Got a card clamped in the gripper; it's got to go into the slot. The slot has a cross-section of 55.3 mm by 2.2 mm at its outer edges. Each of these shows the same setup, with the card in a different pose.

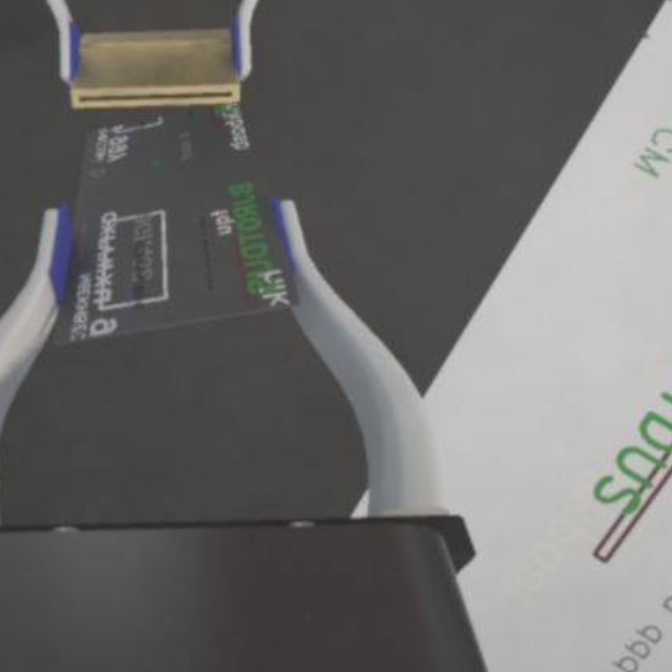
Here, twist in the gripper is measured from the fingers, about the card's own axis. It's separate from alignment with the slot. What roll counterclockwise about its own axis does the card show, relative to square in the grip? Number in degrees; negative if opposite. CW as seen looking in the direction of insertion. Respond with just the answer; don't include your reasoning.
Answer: 11
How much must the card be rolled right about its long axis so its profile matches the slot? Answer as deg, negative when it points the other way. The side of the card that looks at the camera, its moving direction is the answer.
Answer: 11
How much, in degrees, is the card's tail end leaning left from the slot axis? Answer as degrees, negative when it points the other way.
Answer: -1
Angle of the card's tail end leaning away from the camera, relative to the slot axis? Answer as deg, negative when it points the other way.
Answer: 0

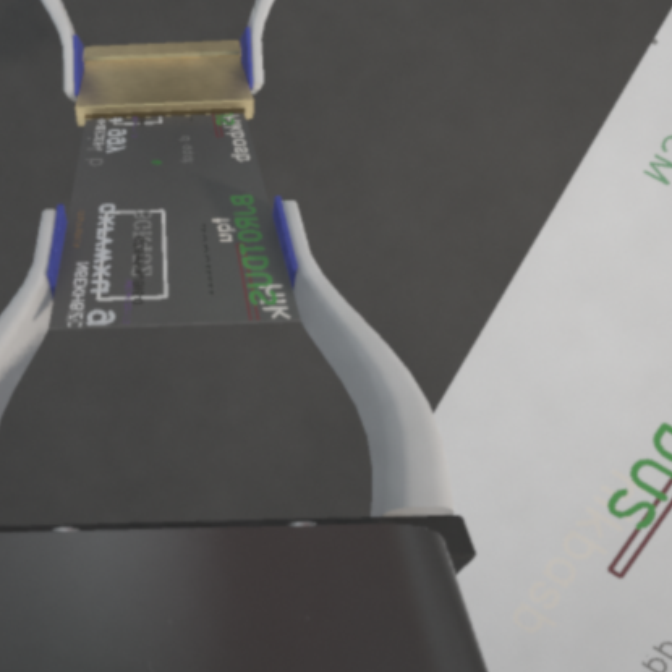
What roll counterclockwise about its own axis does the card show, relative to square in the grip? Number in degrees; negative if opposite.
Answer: 0
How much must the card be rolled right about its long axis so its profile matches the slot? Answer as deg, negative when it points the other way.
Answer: 0
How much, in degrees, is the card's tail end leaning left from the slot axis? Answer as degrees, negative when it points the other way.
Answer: 0
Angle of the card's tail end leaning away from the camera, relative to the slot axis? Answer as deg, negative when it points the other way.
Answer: 0

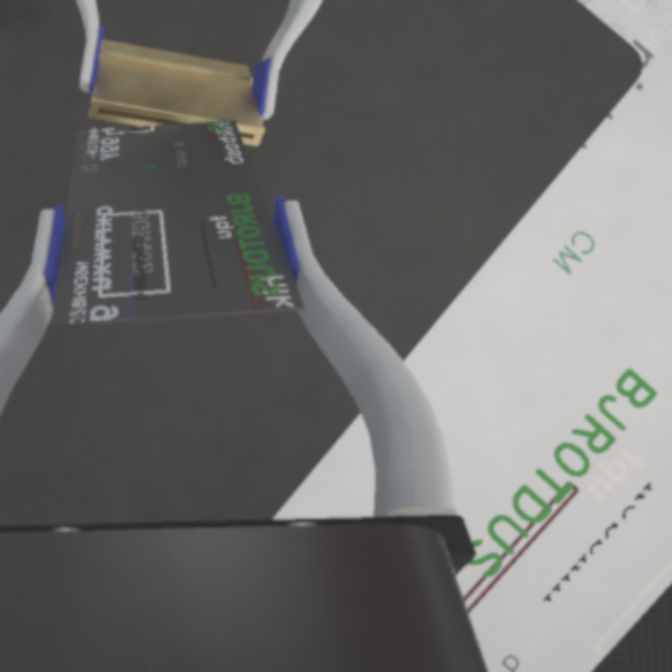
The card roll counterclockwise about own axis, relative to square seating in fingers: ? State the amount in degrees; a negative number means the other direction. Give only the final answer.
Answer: 0
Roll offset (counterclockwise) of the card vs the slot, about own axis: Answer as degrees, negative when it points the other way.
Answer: 14
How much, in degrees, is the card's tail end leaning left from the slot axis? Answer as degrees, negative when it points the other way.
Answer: -3
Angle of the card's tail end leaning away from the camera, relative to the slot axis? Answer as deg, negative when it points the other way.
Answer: -4

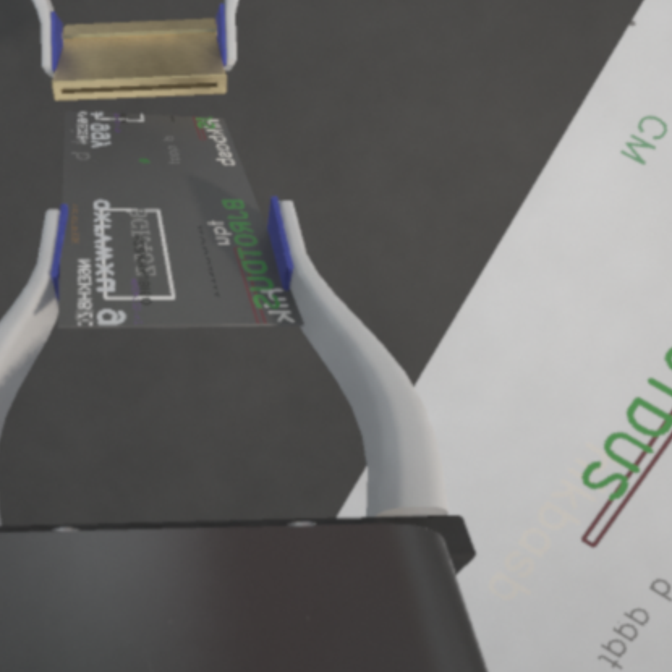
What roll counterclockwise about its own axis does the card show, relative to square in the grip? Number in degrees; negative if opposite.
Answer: -9
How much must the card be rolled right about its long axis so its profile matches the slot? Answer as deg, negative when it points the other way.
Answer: -9
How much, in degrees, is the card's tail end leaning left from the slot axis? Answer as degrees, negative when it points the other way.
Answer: -6
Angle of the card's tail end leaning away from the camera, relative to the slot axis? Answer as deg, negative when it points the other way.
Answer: 0

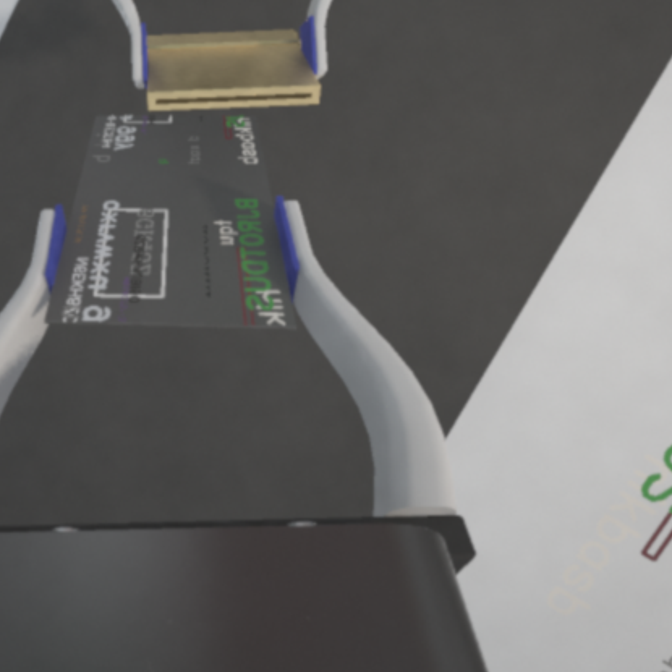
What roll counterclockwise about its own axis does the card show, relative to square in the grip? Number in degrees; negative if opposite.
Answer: -1
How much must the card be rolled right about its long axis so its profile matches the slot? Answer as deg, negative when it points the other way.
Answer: -1
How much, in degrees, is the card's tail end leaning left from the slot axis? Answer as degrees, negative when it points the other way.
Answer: 3

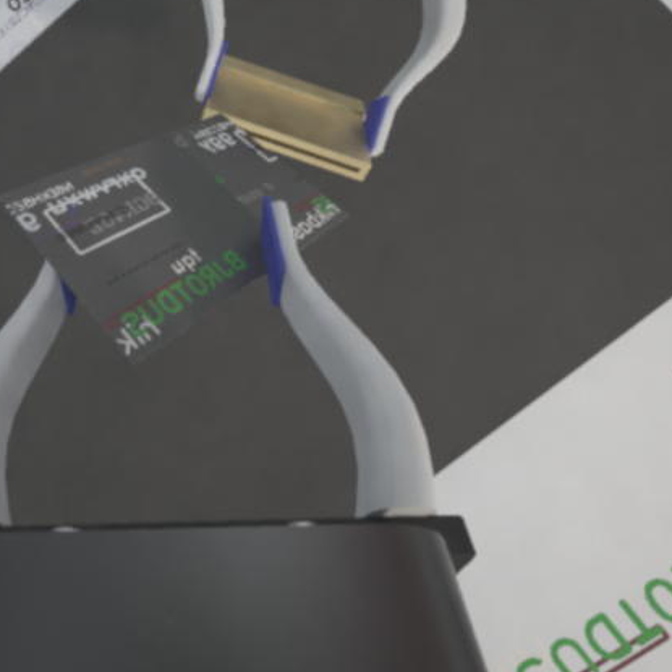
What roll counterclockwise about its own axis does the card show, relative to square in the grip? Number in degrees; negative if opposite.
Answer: -24
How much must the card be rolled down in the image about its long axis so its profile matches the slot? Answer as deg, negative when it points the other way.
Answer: -1
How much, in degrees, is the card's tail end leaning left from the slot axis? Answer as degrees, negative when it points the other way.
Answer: 34
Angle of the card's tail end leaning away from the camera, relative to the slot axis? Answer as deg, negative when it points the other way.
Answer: -9

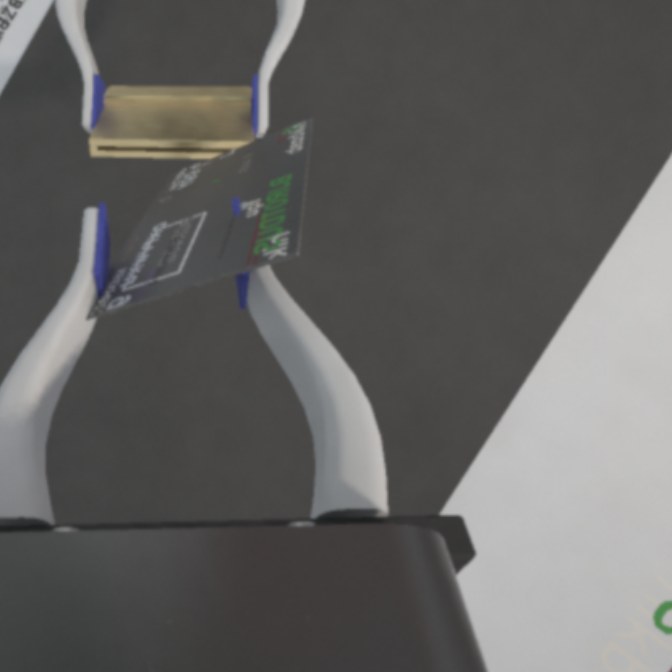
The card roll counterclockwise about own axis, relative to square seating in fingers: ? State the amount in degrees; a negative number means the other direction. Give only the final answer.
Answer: 26
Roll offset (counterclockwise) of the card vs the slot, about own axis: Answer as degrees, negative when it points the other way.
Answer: 28
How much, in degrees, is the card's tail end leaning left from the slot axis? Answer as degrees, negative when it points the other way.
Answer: 10
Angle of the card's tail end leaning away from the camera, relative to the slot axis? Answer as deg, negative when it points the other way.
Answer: -8

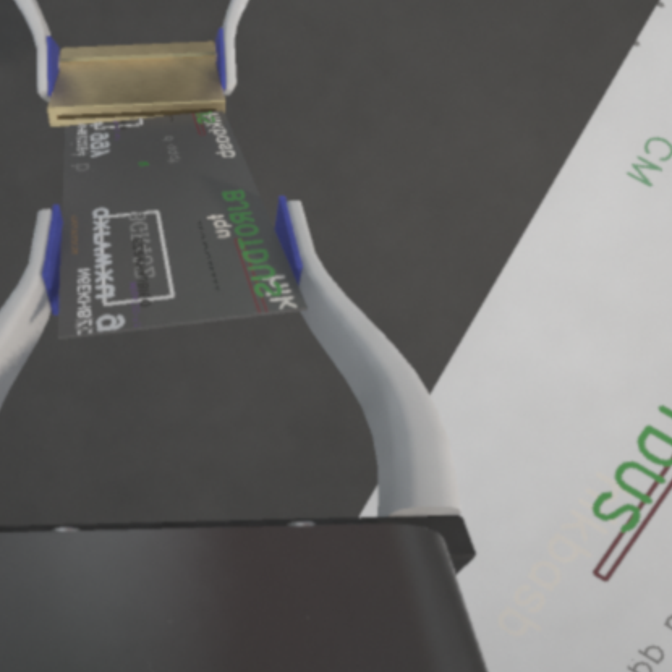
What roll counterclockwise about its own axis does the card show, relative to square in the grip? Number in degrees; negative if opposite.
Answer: 0
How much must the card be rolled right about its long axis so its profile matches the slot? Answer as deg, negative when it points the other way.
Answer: 0
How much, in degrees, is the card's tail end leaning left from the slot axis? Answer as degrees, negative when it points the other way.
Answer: -6
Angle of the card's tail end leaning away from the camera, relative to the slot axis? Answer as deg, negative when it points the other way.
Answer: 0
